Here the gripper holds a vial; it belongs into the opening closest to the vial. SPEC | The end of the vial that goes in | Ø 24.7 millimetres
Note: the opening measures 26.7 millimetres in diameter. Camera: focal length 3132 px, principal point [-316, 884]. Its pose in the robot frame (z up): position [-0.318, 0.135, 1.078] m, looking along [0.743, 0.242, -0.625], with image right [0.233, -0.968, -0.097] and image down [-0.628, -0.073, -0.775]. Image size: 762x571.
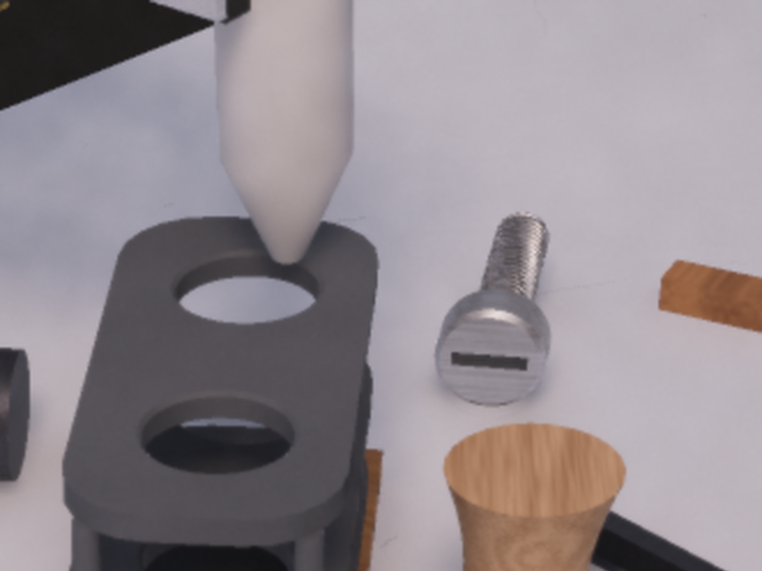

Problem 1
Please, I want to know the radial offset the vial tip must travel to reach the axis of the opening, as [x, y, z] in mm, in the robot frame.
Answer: [-8.7, 6.7, 0.0]
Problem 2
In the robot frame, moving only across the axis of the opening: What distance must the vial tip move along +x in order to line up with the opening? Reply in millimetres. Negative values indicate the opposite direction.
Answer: -9
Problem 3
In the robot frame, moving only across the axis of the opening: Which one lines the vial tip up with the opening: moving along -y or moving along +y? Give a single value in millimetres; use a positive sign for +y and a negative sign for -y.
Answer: 7
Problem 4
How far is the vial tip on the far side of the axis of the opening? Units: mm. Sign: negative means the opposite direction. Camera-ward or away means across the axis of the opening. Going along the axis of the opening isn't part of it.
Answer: 8
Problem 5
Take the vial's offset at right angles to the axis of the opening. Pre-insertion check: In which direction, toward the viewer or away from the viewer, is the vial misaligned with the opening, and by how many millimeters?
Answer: Away from the viewer, 8 mm
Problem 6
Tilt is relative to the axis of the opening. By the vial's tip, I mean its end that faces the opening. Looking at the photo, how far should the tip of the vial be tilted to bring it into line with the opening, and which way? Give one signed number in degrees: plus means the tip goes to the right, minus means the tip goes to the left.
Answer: -2°
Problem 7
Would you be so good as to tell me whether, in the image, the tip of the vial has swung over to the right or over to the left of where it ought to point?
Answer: It has swung 2° over to the right.
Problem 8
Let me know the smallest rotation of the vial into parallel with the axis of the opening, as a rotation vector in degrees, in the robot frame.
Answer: [2, 3, 0]
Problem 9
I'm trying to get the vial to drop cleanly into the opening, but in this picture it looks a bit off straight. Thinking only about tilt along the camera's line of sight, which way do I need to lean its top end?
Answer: Away from the camera
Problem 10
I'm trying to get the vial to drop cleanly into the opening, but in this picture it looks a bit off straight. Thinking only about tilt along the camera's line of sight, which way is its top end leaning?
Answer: Toward the camera
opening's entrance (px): [247, 285]
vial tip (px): [288, 255]
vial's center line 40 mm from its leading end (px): [284, 61]
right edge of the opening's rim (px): [319, 284]
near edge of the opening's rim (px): [246, 320]
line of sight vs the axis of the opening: 61 degrees
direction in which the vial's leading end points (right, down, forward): [0.14, 0.75, 0.65]
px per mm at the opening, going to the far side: 2.6
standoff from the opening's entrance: 2 mm
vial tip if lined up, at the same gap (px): [247, 276]
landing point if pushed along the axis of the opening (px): [287, 264]
